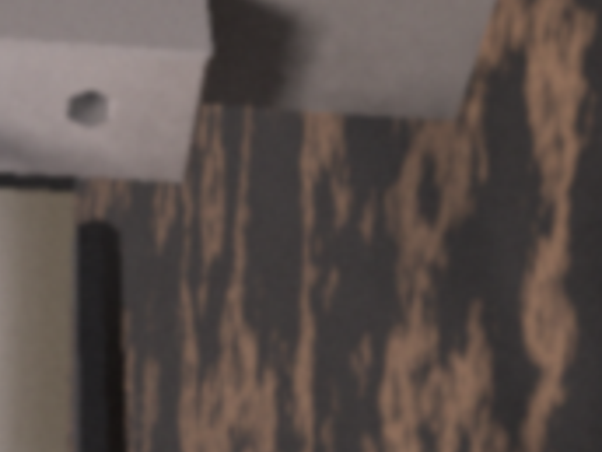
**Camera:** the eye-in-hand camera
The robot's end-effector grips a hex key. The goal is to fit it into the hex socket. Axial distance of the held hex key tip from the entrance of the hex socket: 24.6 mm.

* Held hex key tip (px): (96, 234)
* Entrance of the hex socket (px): (90, 109)
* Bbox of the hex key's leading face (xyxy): [72, 216, 120, 252]
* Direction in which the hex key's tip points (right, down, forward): [-0.03, -0.73, 0.68]
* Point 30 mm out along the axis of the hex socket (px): (95, 285)
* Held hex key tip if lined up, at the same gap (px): (94, 251)
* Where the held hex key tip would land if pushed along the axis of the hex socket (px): (91, 92)
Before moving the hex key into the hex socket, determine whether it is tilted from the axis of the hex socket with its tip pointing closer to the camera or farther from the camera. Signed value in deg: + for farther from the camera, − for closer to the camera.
2
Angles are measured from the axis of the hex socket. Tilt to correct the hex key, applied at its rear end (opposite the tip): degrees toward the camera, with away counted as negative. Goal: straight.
-2°
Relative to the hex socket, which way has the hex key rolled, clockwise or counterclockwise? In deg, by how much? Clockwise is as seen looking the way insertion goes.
Clockwise, 7°
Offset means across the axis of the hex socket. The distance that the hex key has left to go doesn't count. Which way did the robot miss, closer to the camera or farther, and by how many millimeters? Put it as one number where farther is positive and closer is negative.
-2.6 mm
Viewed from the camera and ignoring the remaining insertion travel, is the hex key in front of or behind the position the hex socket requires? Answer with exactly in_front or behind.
in_front
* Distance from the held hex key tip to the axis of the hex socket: 2.6 mm
